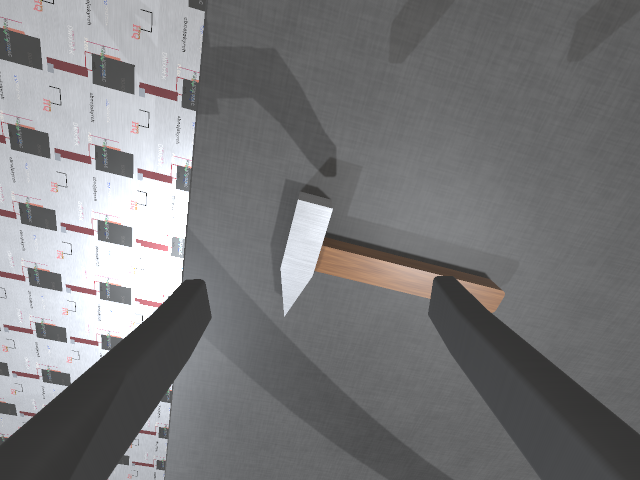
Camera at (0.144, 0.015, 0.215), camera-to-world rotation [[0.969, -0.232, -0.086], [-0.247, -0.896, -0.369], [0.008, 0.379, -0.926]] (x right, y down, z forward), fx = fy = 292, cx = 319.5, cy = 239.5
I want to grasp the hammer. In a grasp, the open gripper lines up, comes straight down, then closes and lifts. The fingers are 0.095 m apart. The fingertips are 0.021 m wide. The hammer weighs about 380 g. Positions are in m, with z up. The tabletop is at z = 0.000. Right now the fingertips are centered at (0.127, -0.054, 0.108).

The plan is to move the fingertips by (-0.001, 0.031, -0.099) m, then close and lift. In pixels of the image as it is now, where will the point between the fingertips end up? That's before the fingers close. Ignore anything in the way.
(306, 183)

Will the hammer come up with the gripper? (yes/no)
no

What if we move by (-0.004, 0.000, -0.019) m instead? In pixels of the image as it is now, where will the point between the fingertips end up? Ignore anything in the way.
(311, 278)

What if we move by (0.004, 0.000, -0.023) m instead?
(327, 271)
